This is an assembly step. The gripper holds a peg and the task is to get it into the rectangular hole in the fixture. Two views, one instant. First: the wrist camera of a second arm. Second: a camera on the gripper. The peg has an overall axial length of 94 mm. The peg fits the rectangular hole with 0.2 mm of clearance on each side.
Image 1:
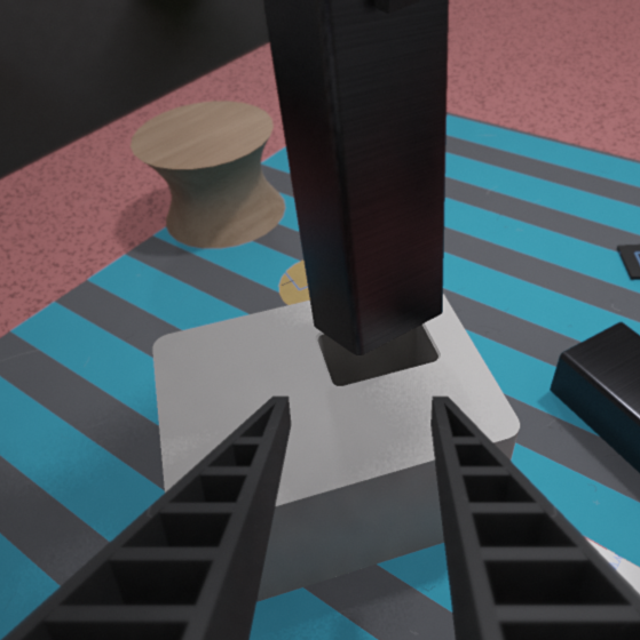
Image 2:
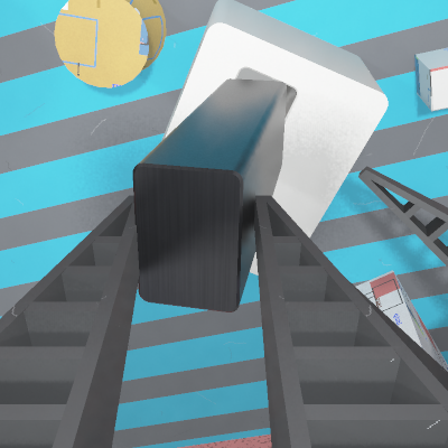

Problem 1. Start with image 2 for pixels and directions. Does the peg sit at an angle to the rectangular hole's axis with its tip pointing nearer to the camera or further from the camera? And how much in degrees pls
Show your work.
Tip at [253, 125]
50 mm back along its center line: [227, 171]
If it were straight, that would be at [254, 191]
The difference has a component of 19.0 px nearer to the camera
At about 3.27 px/mm, that's 19.0 / 3.27 = 5.8 mm
Its rear end leans asin(5.8 / 50) = 7° that way, so its tip points further from the camera
Answer: further, 7°
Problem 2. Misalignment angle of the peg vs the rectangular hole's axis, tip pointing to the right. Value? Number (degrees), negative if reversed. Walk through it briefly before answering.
Tip at [253, 125]
50 mm back along its center line: [227, 171]
If it were straight, that would be at [254, 191]
The difference has a component of 26.8 px to the left
At about 3.65 px/mm, that's 26.8 / 3.65 = 7.3 mm
Its rear end leans asin(7.3 / 50) = 8° that way, so its tip points to the right
Answer: +8
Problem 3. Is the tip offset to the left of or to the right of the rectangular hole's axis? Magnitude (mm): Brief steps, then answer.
Tip at [253, 125], rectangular hole at [252, 118]
Gap along the axis ≈ 10.0 mm
Pushed straight in, it lands at [253, 115]
Its miss has a component of 0.9 px to the right
Scale that way ≈ 2.72 px/mm
Offset = 0.9 / 2.72 = 0.3 mm
Answer: right, 0.3 mm
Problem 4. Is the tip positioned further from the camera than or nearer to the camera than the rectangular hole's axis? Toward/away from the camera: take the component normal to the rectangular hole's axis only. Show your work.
Image 2: tip at [253, 125], rectangular hole at [252, 118]
Image 1: tip at [378, 319], rectangular hole at [376, 346]
Let g be the gap along the axis, d the offset away from image 2's camera, and s the offset to the right in image 2
s ≈ 0.3 mm
In image 2 it looks 2.5 mm out along the axis: 0.35 g + 0.94 d = 2.5
In image 1 it looks 7.4 mm out along the axis: 0.7 g - 0.45 d - 0.55 s = 7.4
Solving: g = 10.1 mm, d = -1.1 mm
Answer: nearer
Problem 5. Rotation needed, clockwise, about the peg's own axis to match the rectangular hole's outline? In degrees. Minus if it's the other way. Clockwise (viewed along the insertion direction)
+23
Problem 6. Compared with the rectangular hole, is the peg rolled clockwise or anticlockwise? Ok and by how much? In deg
anticlockwise, 23°
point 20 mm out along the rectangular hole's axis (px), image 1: [373, 293]
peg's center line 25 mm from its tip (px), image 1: [373, 235]
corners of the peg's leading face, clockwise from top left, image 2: [225, 79], [285, 82], [280, 168], [223, 164]
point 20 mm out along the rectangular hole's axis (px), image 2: [252, 138]
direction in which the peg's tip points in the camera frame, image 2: [0.20, -0.39, 0.90]
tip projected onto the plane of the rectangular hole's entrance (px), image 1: [380, 344]
